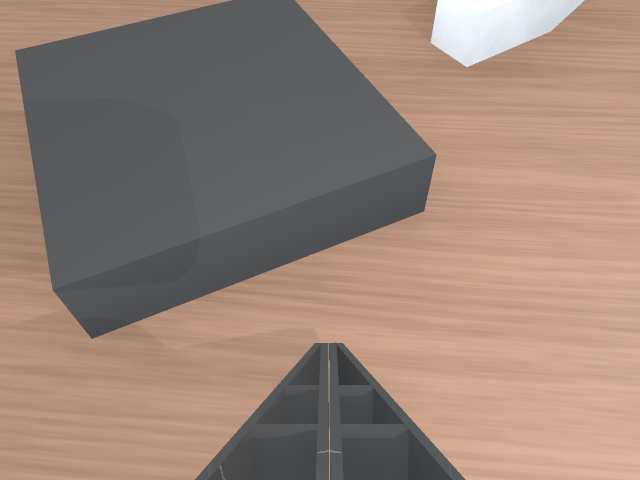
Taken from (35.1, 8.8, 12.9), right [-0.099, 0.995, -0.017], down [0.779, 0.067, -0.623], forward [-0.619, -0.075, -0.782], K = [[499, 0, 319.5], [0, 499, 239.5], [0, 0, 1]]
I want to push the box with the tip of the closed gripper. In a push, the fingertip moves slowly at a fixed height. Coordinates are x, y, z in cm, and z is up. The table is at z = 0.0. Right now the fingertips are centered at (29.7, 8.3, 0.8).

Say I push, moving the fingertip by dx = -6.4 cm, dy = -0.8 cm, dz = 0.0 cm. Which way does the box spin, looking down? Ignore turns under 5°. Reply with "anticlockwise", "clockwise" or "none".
anticlockwise
